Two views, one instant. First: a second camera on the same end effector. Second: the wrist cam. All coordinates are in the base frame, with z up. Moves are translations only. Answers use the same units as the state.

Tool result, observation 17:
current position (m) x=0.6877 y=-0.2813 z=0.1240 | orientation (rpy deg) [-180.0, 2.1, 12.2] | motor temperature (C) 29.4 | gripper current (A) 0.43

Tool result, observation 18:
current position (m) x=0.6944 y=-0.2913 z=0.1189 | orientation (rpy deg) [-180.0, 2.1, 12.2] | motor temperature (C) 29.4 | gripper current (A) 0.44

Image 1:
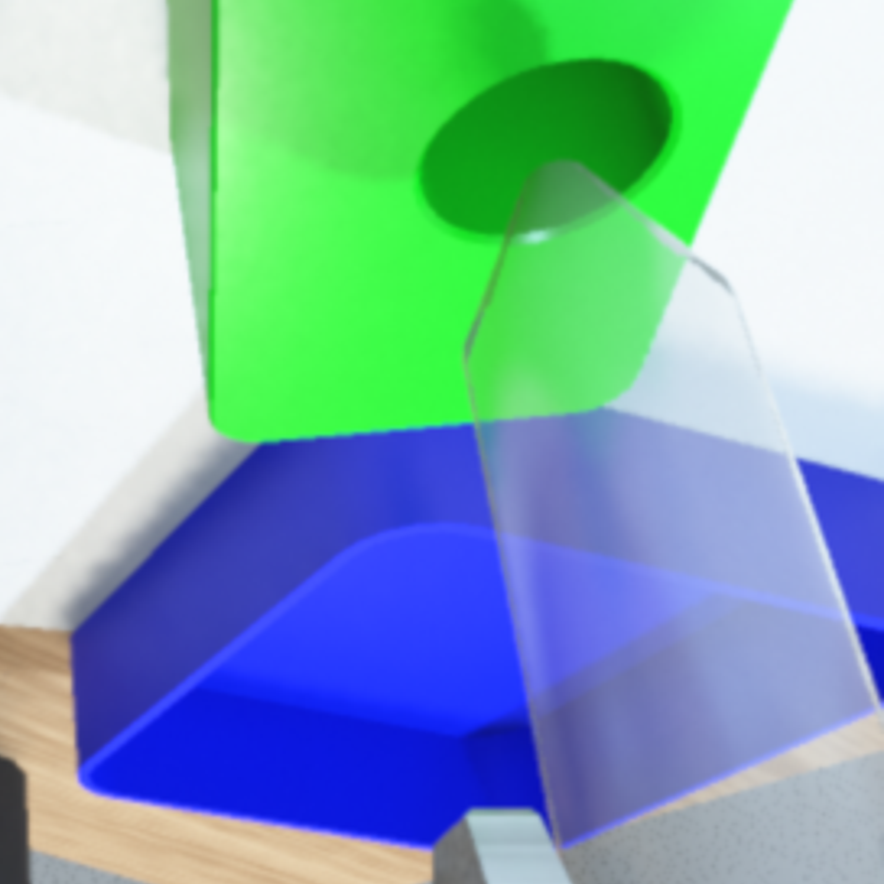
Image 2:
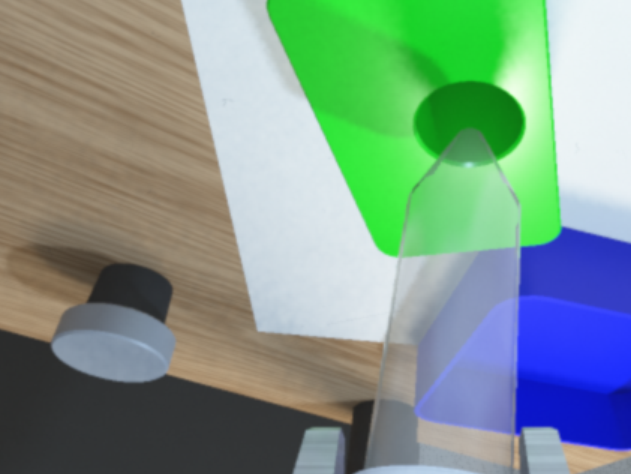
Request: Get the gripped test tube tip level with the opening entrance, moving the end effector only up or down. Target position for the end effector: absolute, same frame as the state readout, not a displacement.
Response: x=0.6944 y=-0.2913 z=0.1157

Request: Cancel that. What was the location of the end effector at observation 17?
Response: x=0.6877 y=-0.2813 z=0.1240

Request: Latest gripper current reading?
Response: 0.44 A

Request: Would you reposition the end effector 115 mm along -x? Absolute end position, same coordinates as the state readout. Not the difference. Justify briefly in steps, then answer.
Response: Now at x=0.6944 y=-0.2913 z=0.1189
Move by x=-0.1150 y=0.0000 z=0.0000
x: 0.6944 - 0.1150 = 0.5794
y: -0.2913 + 0.0000 = -0.2913
z: 0.1189 + 0.0000 = 0.1189
Final answer: x=0.5794 y=-0.2913 z=0.1189
